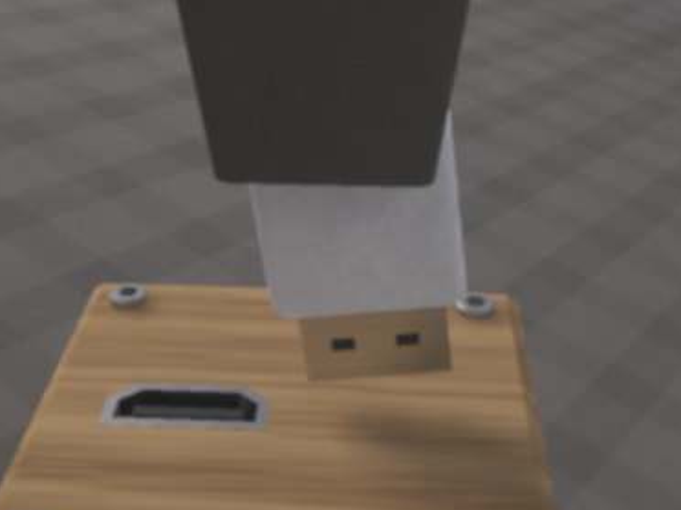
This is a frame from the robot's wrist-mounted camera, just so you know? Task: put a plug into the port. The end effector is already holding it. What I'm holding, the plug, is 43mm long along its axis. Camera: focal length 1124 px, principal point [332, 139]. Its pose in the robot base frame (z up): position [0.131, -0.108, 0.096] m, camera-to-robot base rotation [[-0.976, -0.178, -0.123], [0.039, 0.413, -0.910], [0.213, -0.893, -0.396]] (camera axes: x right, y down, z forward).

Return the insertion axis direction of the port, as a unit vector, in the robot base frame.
[-0.21, 0.02, -0.98]

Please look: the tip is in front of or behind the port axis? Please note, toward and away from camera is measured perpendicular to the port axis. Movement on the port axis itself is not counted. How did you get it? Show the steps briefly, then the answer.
Tip at [380, 364], port at [187, 405]
Gap along the axis ≈ 5.0 mm
Pushed straight in, it lands at [379, 405]
Its miss has a component of 6.4 px toward the viewer
Scale that way ≈ 6.07 px/mm
Offset = 6.4 / 6.07 = 1.1 mm
Answer: In front

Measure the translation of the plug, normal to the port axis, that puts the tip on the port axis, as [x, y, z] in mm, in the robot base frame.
[18.9, -0.8, -4.1]

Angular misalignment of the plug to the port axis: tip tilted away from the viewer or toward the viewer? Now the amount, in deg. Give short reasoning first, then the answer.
If it were straight, the plug would be seen about 55° from end-on
It's seen about 54° from end-on
Its back end leans 55 - 54 = 1° toward the viewer, so its tip points away from the viewer
Answer: 1° away

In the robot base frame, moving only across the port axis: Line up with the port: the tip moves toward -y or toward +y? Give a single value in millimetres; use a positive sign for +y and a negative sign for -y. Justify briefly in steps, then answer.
Move to the right ≈ -19.3 mm, along [-0.98, -0.01, 0.21]
Move away from the viewer ≈ 1.1 mm, along [0.01, -1.00, -0.02]
y: -19.3 × -0.01 + 1.1 × -1.0 = -0.9 mm
Answer: -0.9

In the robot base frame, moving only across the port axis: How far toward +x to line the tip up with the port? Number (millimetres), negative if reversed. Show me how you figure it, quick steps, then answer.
Move to the right ≈ -19.3 mm, along [-0.98, -0.01, 0.21]
Move away from the viewer ≈ 1.1 mm, along [0.01, -1.00, -0.02]
x: -19.3 × -0.98 + 1.1 × 0.01 = 18.9 mm
Answer: 18.9

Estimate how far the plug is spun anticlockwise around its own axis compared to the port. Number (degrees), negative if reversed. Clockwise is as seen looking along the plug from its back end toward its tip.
0

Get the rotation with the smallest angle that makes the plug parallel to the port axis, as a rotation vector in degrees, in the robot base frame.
[1, -8, 0]

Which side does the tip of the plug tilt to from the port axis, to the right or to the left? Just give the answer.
Right

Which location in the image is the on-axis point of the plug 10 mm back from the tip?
[368, 278]

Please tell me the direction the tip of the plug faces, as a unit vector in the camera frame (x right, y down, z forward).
[0.13, 0.90, 0.42]
